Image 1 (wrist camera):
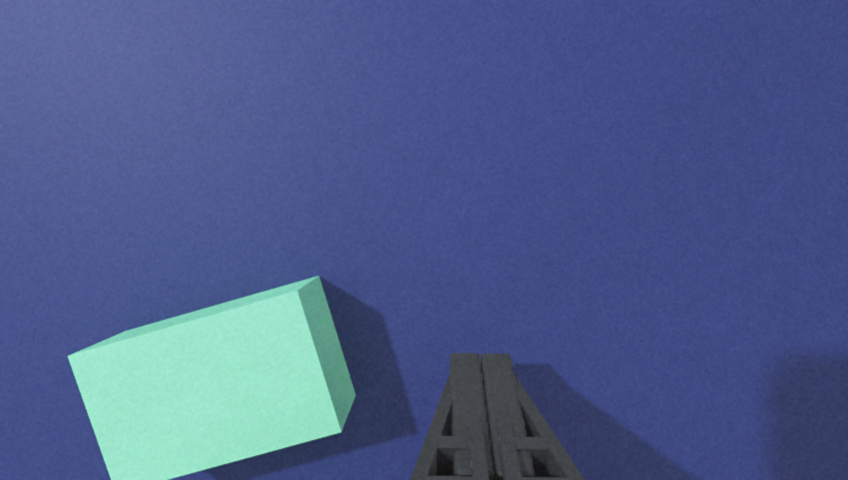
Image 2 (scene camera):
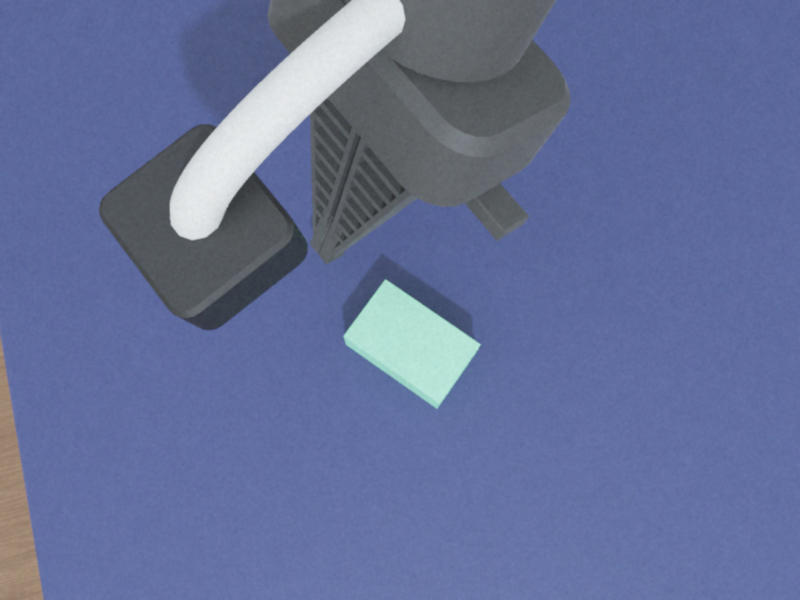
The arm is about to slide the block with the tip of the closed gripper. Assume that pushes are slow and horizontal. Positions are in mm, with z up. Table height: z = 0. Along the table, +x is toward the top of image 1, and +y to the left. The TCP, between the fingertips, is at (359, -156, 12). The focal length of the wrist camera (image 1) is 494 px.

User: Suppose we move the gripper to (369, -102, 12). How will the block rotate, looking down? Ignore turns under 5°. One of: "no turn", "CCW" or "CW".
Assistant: CCW

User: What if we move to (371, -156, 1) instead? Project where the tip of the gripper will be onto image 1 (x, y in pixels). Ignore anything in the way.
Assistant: (474, 299)

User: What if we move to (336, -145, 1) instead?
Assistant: (429, 445)

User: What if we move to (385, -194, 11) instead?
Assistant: (666, 244)
